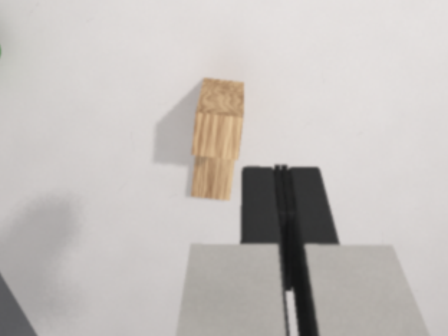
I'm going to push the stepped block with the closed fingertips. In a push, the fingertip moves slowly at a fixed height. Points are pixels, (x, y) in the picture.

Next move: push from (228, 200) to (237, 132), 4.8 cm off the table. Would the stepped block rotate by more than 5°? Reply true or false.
true
